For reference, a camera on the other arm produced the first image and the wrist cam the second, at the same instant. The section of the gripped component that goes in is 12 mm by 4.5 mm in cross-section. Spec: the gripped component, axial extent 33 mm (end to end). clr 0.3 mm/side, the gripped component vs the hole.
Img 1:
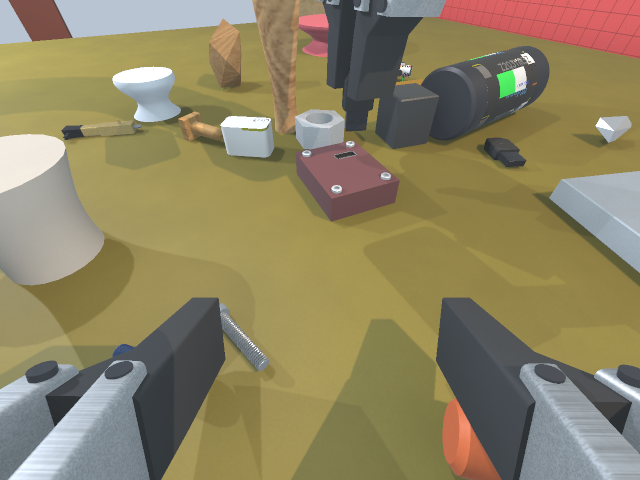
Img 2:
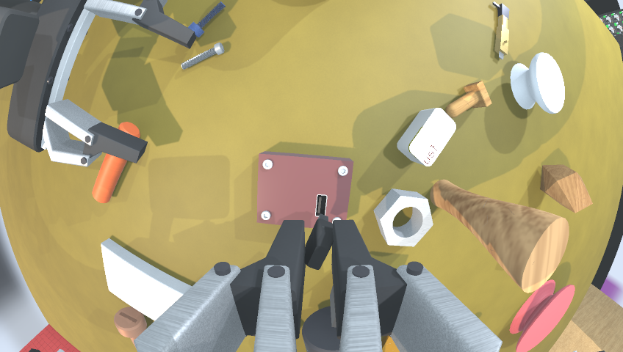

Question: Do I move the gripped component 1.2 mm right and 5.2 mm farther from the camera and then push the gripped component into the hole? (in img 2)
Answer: Not yet. That move goes the wrong way. Turn the gripped component 17 degrees counterclockwise, as seen from its rear end. Move the gripped component 1.2 mm right and 5.2 mm closer to the camera. Then slide it straight in.
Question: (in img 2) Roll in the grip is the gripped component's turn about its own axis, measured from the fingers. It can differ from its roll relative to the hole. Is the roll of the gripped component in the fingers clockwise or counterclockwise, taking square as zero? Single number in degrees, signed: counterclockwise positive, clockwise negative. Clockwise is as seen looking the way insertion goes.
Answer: -22
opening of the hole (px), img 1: (345, 155)
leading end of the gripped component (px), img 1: (355, 129)
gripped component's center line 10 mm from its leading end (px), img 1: (356, 112)
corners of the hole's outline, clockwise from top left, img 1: (334, 155), (352, 151), (356, 154), (337, 159)
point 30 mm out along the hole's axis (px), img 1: (348, 104)
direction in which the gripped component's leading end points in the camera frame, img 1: [-0.01, 0.69, 0.72]
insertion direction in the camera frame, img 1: [0.00, 0.71, 0.70]
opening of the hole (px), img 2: (321, 205)
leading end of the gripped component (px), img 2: (319, 225)
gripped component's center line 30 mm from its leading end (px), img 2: (318, 254)
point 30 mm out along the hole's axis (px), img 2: (322, 227)
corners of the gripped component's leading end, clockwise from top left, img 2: (320, 213), (328, 216), (319, 236), (311, 233)
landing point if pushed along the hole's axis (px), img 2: (319, 214)
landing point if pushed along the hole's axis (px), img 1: (353, 153)
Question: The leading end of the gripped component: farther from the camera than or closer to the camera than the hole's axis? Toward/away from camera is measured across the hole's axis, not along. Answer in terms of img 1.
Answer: farther
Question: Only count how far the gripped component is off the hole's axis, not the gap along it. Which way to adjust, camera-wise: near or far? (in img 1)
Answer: Near.
